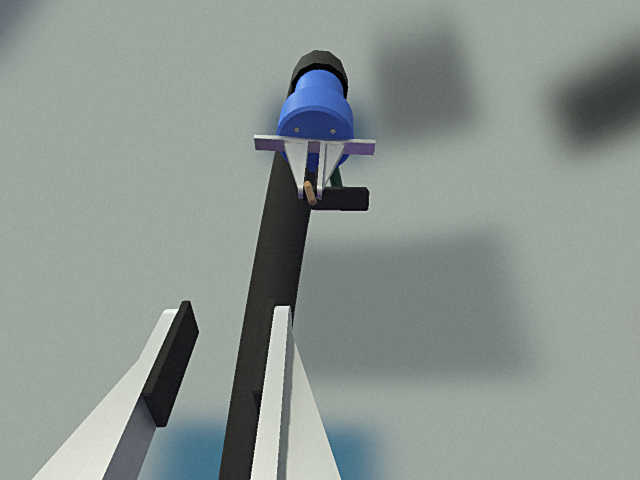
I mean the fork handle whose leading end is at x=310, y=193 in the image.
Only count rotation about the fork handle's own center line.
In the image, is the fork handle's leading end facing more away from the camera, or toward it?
Toward
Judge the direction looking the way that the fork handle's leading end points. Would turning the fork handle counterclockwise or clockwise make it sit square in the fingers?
Counterclockwise
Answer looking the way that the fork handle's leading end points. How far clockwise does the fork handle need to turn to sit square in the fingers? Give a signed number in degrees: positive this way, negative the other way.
-20
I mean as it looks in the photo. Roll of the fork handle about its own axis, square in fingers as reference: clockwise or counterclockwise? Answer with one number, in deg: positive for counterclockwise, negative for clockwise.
+20
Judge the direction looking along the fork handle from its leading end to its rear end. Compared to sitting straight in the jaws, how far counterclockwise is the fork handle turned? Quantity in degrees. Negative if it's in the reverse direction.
+20
